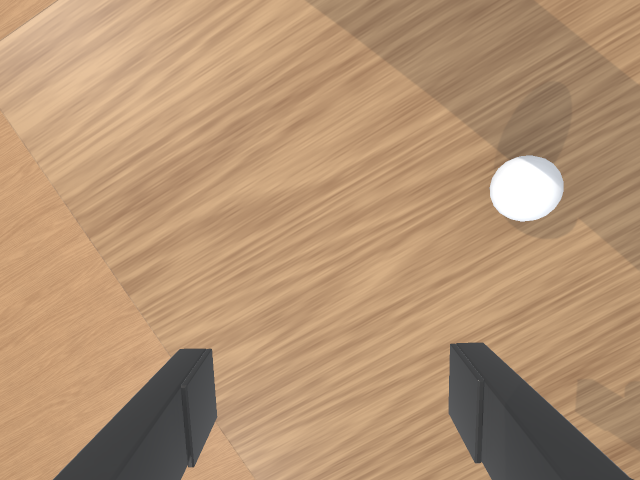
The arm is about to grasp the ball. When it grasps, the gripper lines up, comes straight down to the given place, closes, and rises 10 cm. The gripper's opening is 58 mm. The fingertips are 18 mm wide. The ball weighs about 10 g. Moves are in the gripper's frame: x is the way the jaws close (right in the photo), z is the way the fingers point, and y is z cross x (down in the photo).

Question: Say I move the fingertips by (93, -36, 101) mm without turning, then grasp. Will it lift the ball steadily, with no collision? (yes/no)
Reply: yes

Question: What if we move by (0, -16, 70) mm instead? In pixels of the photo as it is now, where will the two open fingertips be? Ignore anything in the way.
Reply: (259, 261) and (396, 258)

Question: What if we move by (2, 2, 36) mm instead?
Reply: (251, 333) and (420, 330)

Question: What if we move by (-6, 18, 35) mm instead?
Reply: (229, 377) and (397, 374)

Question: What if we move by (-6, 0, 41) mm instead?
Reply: (232, 323) and (395, 319)
